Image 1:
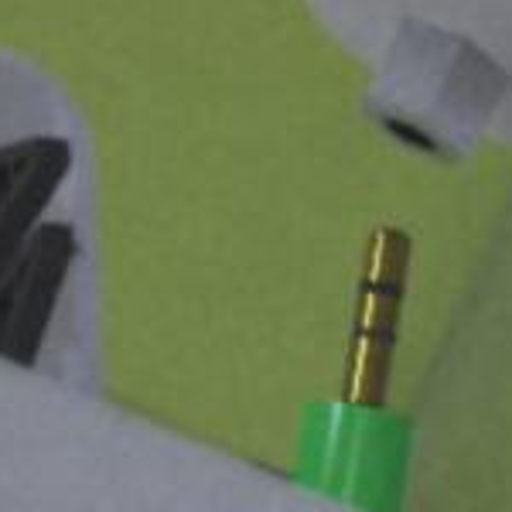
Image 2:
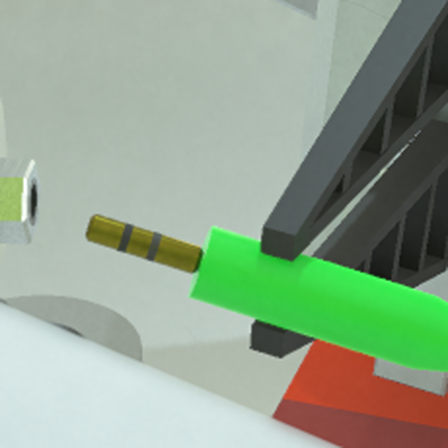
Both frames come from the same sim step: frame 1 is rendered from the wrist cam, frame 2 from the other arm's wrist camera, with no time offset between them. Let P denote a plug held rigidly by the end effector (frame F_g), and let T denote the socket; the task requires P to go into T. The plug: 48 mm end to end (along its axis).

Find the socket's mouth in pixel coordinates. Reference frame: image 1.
[411, 134]

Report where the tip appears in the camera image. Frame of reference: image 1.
[391, 231]

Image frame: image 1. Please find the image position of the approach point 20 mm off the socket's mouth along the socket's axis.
[288, 366]

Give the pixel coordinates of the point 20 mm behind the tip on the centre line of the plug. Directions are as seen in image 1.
[348, 486]

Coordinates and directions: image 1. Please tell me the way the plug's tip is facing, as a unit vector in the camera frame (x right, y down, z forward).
[0.16, -0.99, 0.01]

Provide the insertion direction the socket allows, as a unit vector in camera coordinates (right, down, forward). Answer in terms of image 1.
[0.46, -0.88, 0.04]

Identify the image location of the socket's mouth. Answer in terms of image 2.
[33, 201]

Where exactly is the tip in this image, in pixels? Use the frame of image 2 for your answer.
[87, 226]

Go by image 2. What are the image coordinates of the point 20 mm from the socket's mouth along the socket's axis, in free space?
[199, 206]

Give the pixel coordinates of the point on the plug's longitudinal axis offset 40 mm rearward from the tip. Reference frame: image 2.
[413, 329]

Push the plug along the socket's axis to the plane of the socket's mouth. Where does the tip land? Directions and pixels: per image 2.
[31, 224]

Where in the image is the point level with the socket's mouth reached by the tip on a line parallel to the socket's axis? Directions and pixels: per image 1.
[432, 153]

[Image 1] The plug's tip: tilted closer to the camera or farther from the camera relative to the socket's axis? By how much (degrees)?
Closer, 0.6 deg

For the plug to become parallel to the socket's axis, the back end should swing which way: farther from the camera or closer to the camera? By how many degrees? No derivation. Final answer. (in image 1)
Closer, 0.6 deg

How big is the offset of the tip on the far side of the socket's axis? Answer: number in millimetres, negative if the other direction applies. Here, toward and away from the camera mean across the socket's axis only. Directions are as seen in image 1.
1.8

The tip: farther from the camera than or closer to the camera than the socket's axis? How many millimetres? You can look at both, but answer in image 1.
Farther, 1.8 mm

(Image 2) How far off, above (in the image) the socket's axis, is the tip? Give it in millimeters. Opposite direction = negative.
-2.7

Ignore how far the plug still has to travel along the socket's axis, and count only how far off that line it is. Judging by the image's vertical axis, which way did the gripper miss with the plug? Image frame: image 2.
Down

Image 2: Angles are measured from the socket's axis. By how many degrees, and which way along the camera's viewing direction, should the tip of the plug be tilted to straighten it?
9.3° away from the camera

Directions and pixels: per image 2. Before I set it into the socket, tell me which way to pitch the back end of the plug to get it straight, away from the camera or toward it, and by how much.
Toward the camera by 9.3°
